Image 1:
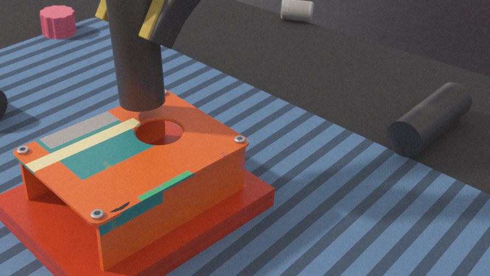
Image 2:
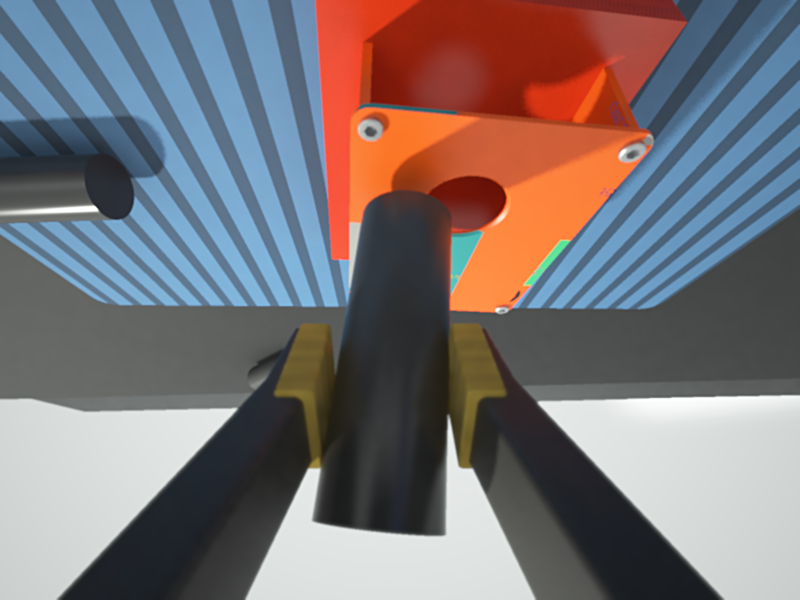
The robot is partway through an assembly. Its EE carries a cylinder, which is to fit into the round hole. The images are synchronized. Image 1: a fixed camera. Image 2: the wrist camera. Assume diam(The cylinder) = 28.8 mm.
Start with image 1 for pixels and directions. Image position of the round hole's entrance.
(159, 130)
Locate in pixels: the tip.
(142, 101)
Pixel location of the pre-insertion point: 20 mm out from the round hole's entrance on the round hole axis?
(158, 102)
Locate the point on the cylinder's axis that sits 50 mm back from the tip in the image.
(134, 25)
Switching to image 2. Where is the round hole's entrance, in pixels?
(463, 209)
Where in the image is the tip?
(406, 222)
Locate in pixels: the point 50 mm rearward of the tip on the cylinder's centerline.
(392, 375)
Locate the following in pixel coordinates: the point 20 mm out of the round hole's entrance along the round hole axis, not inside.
(469, 257)
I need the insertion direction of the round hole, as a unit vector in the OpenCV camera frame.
[0.00, -0.88, 0.47]
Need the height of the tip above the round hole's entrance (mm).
10 mm
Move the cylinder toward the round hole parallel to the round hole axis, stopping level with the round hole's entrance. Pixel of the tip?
(405, 198)
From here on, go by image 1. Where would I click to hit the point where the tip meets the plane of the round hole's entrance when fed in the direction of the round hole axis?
(143, 115)
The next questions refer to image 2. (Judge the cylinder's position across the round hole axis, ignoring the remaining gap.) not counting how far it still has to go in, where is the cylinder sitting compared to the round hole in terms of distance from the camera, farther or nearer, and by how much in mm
nearer, 9 mm
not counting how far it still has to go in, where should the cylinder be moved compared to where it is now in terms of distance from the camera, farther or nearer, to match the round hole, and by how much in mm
farther, 9 mm
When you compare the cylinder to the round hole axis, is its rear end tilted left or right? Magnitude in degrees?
Left, 5 degrees
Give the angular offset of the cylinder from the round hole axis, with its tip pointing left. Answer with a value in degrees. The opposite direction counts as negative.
-5
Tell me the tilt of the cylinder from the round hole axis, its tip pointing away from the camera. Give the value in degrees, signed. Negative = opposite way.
1
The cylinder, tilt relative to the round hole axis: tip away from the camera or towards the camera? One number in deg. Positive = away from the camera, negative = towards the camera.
1
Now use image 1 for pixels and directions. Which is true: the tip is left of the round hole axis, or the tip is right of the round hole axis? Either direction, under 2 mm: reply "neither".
Left
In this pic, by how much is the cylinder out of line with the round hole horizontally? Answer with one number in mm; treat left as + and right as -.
+10 mm
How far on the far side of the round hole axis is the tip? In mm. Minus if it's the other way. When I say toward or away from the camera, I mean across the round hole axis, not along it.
19
